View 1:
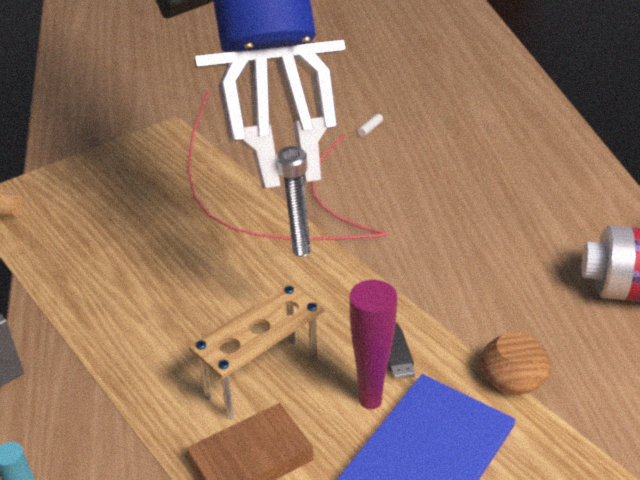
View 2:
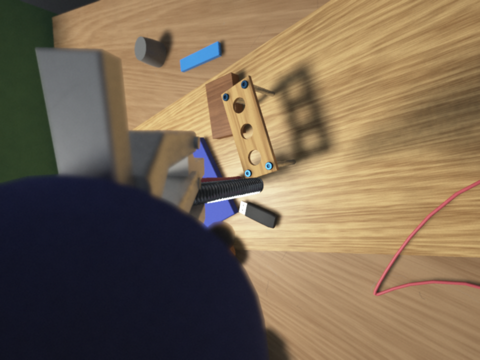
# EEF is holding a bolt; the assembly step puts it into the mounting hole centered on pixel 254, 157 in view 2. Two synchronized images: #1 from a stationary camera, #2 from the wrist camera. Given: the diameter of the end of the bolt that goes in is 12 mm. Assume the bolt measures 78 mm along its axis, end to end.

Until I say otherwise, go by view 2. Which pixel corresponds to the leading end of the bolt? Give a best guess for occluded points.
(257, 185)

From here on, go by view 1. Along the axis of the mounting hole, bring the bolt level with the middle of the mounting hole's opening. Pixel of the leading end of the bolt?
(302, 281)

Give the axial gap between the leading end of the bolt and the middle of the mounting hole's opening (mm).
26.1

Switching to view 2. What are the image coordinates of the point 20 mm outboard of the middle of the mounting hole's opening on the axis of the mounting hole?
(240, 159)

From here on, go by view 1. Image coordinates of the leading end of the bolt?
(301, 251)

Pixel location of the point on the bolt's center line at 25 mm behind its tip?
(298, 221)

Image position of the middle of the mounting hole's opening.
(288, 308)

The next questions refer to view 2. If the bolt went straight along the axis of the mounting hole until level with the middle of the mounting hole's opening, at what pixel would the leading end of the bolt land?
(274, 180)

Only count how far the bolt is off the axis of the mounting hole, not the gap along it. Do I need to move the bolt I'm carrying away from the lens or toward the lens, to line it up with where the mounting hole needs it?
I need to move it away from the lens.

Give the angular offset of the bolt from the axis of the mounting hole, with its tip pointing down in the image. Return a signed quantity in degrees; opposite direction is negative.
+4

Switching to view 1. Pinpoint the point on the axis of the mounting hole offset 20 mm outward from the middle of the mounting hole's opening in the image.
(287, 284)

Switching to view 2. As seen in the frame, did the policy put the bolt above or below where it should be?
Below

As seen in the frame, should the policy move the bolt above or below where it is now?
Above
